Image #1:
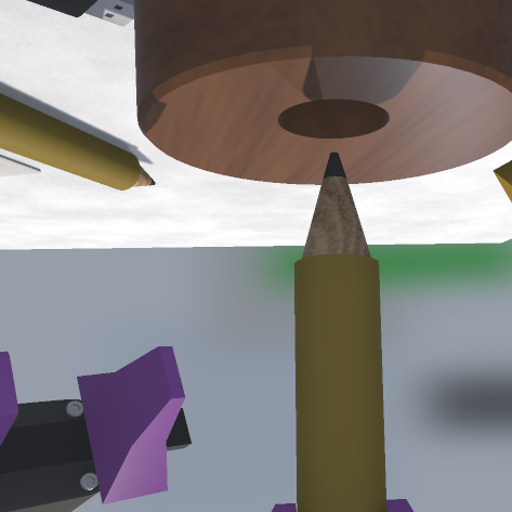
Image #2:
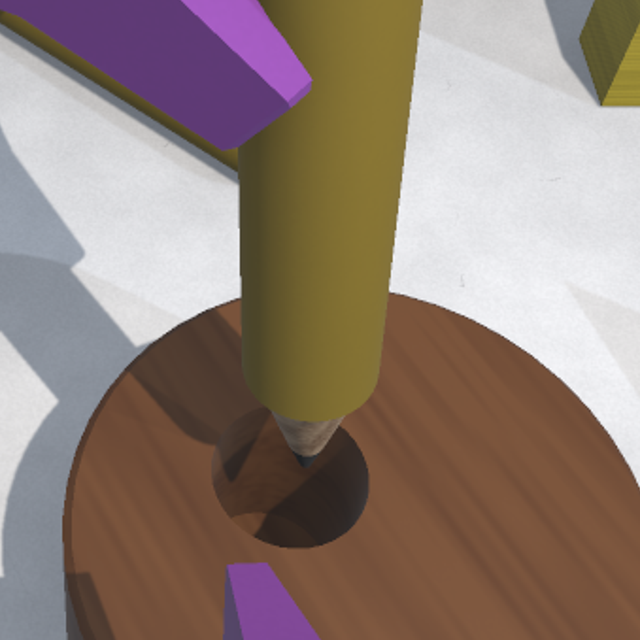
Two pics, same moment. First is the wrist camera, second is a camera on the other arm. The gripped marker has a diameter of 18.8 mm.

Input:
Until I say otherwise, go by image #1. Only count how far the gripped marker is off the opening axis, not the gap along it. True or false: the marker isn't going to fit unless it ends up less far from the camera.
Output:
True
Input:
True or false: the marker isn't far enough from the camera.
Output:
False
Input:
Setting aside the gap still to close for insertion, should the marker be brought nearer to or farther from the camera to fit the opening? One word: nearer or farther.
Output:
nearer
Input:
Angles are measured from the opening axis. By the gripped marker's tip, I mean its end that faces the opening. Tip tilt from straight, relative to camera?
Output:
7° away from the camera.
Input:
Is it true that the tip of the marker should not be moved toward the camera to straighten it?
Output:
No
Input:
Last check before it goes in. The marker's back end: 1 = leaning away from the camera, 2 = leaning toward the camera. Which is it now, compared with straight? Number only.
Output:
2
